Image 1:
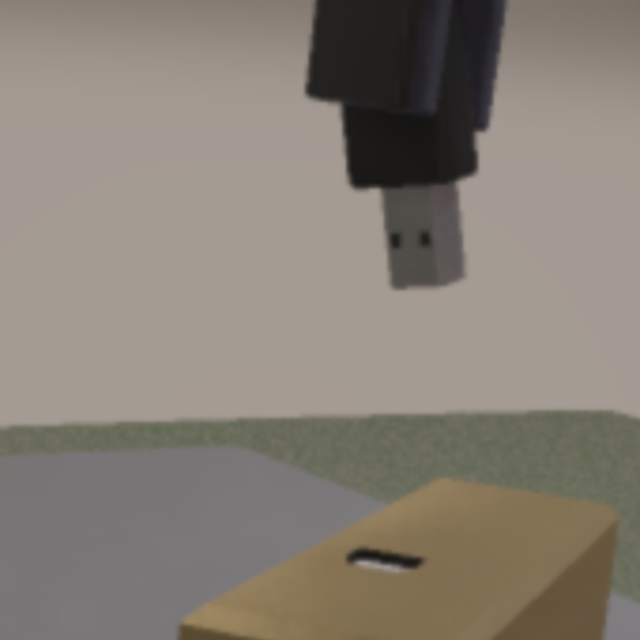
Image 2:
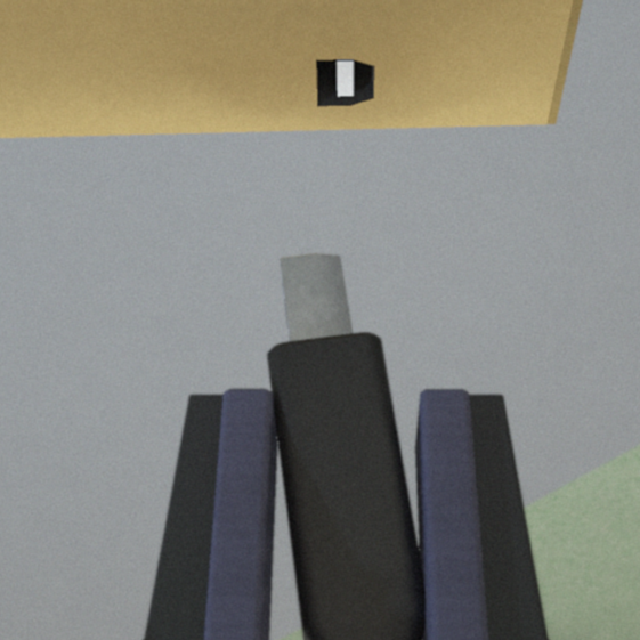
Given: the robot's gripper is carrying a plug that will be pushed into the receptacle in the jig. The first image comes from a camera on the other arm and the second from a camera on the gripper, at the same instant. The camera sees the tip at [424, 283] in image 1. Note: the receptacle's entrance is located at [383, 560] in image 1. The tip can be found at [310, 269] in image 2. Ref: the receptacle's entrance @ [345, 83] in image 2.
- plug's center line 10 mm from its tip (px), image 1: [416, 198]
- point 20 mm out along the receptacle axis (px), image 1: [399, 391]
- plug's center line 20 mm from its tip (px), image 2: [333, 421]
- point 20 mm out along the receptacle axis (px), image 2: [350, 192]
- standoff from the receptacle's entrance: 32 mm
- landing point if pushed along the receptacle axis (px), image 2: [306, 83]
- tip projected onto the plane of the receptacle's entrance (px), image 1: [398, 550]

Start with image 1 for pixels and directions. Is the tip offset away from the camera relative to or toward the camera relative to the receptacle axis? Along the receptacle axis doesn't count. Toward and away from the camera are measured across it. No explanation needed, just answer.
away

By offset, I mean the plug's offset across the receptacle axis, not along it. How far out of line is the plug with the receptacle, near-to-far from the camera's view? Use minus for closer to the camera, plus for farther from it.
+5 mm

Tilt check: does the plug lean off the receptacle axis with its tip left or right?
right

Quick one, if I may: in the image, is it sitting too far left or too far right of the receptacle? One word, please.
right

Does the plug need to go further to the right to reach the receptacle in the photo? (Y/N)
N

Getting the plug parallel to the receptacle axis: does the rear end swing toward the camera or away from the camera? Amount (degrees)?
3.5° away

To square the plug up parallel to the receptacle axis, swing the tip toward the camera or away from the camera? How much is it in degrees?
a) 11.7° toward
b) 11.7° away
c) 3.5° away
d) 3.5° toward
d
